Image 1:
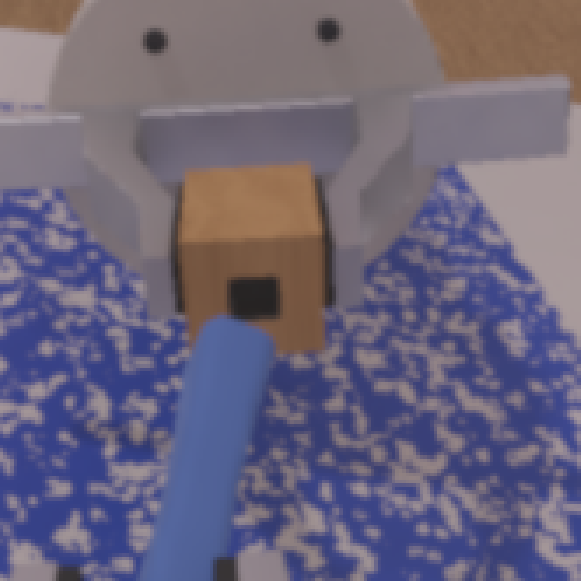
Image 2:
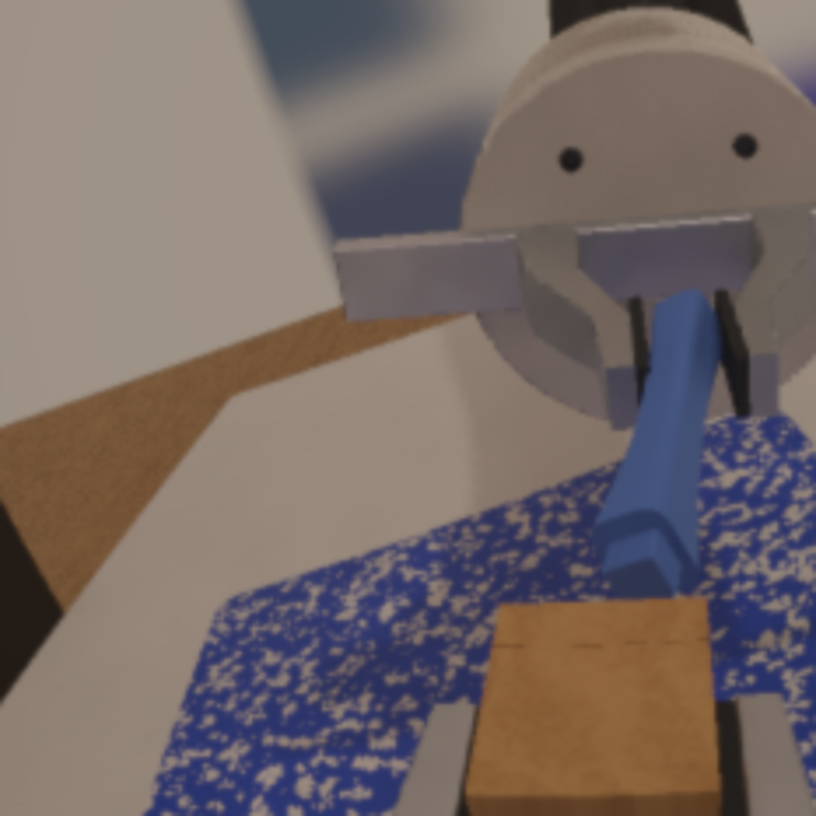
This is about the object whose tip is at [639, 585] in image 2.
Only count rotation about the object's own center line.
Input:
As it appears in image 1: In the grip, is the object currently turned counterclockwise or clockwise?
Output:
Clockwise
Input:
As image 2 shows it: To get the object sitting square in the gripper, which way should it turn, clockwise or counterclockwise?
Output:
Clockwise
